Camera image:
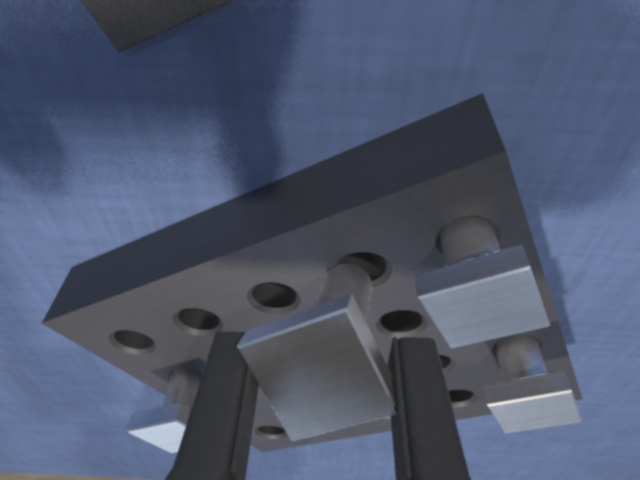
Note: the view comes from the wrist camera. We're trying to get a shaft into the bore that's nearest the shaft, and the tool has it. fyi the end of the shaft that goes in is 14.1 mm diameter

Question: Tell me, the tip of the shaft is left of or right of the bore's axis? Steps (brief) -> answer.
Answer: Tip at (347, 286), bore at (362, 271)
Gap along the axis ≈ 5.7 mm
Pushed straight in, it lands at (347, 271)
Its miss has a component of 14.6 px left
Scale that way ≈ 3.4 px/mm
Offset = 14.6 / 3.4 = 4.3 mm
Final answer: left

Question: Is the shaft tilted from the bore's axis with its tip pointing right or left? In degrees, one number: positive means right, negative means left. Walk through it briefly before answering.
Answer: Tip at (347, 286)
30 mm back along its center line: (329, 342)
If it were straight, that would be at (347, 385)
The difference has a component of 16.3 px left
At about 4.27 px/mm, that's 16.3 / 4.27 = 3.8 mm
Its tail end leans asin(3.8 / 30) = 7° that way, so its tip points right
Final answer: +7

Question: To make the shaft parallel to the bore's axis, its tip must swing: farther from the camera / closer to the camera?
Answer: closer

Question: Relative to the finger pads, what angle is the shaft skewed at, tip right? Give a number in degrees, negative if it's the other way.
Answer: +10

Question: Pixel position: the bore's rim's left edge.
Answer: (338, 271)

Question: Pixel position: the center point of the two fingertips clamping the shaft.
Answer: (324, 350)

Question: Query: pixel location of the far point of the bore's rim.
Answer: (362, 286)

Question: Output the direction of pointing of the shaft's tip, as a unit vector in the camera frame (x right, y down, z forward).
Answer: [0.19, -0.33, 0.93]
